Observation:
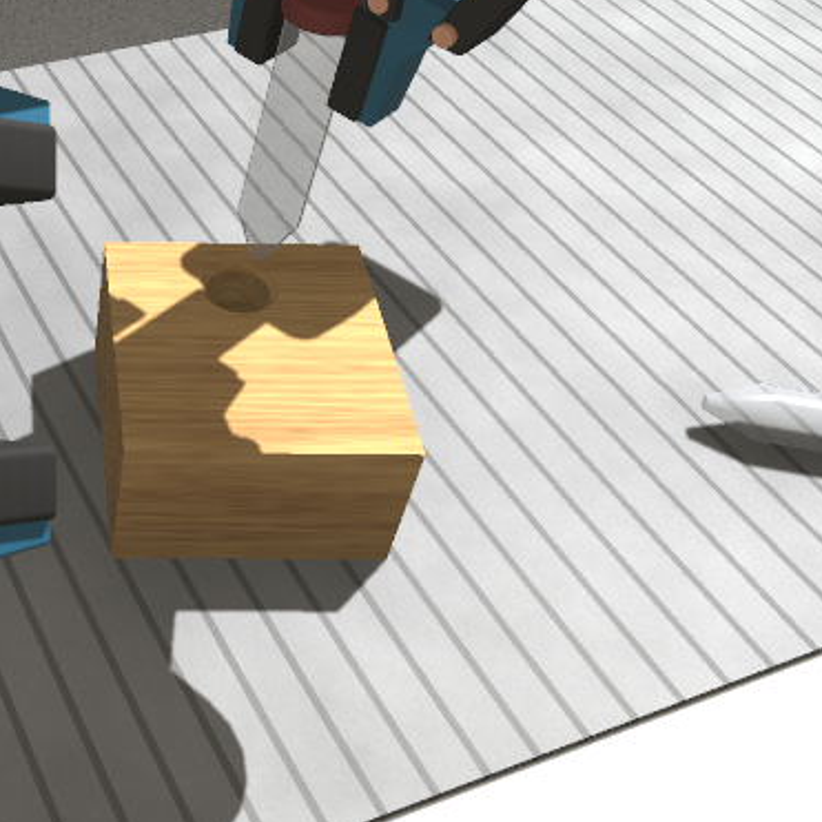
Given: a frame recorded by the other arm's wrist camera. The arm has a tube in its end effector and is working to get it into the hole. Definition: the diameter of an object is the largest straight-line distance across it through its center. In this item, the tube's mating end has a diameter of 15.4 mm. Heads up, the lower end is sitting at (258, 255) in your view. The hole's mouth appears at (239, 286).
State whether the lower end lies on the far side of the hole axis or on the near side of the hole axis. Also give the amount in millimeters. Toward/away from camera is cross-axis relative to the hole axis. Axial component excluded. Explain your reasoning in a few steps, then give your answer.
Lower end at (258, 255), hole at (239, 286)
Gap along the axis ≈ 10.1 mm
Pushed straight in, it lands at (252, 285)
Its miss has a component of 3.5 px to the far side
Scale that way ≈ 2.55 px/mm
Offset = 3.5 / 2.55 = 1.4 mm
Answer: Far side, 1.4 mm

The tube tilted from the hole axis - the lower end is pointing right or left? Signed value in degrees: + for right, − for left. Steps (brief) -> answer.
Lower end at (258, 255)
50 mm back along its center line: (302, 93)
If it were straight, that would be at (292, 86)
The difference has a component of 11.4 px right
At about 4.54 px/mm, that's 11.4 / 4.54 = 2.5 mm
Its rear end leans asin(2.5 / 50) = 3° that way, so its lower end points left
Answer: -3

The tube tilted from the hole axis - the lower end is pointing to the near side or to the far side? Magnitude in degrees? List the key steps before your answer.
Lower end at (258, 255)
50 mm back along its center line: (302, 93)
If it were straight, that would be at (292, 86)
The difference has a component of 4.7 px to the near side
At about 2.42 px/mm, that's 4.7 / 2.42 = 1.9 mm
Its rear end leans asin(1.9 / 50) = 2° that way, so its lower end points to the far side
Answer: Far side, 2°

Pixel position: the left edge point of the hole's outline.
(207, 280)

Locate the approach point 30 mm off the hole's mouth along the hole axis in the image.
(256, 193)

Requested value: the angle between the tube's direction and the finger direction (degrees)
0°
